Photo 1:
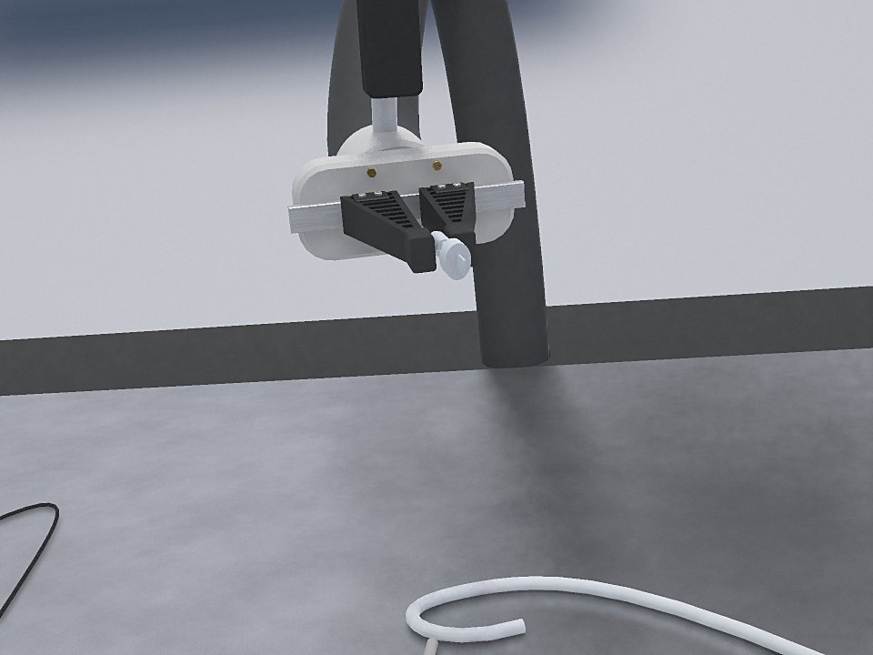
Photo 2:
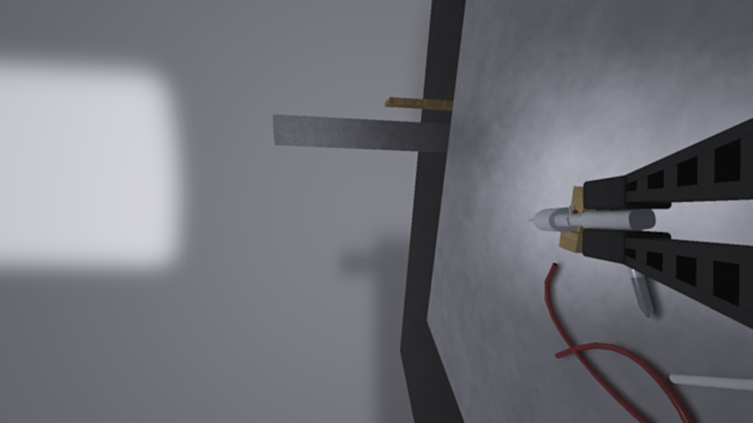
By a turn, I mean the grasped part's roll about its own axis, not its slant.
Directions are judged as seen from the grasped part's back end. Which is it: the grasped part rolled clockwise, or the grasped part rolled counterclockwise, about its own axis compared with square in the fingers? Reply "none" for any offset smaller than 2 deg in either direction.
counterclockwise
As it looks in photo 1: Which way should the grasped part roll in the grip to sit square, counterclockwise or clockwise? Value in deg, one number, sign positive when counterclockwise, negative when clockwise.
10
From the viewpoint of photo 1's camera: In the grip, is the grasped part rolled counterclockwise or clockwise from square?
clockwise
